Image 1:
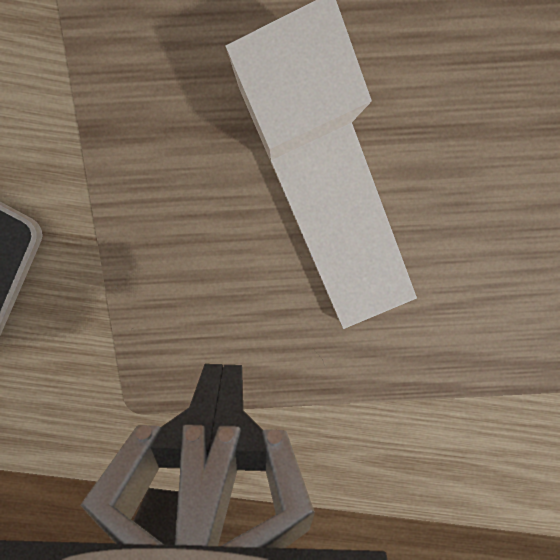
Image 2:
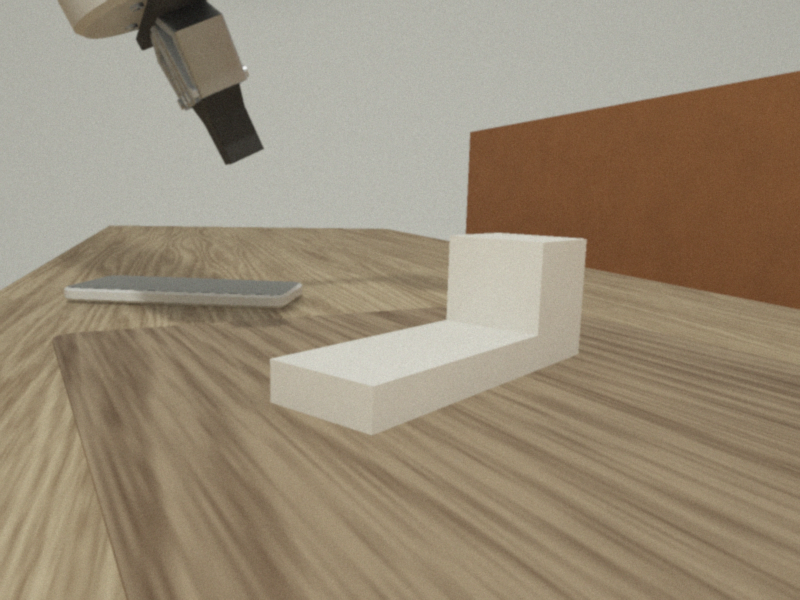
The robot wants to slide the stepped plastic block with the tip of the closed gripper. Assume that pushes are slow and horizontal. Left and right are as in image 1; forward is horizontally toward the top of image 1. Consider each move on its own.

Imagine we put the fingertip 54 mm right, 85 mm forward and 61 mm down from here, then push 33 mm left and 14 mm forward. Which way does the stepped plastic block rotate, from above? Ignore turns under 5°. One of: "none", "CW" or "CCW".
none

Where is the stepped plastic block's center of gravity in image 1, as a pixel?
(318, 156)

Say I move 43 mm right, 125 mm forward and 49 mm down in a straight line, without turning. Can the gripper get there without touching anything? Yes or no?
No

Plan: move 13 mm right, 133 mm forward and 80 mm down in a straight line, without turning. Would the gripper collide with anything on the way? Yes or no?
Yes

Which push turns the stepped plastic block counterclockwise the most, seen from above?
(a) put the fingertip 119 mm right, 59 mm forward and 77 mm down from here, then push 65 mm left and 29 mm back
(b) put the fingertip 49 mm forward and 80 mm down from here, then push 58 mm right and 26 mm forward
(b)

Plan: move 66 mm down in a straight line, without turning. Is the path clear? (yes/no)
yes
